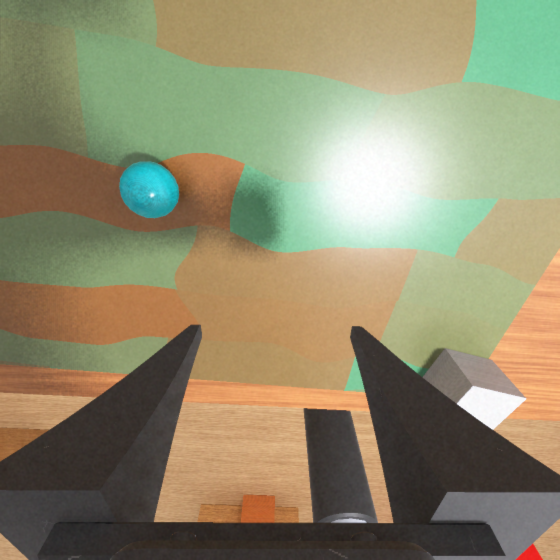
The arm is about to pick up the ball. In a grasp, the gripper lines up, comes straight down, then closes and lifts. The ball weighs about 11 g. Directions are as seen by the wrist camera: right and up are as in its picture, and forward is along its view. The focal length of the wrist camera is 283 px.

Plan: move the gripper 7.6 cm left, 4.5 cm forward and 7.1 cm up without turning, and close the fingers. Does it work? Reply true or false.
true

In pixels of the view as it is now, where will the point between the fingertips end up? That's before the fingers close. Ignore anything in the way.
[152, 200]

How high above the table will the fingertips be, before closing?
1.9 cm
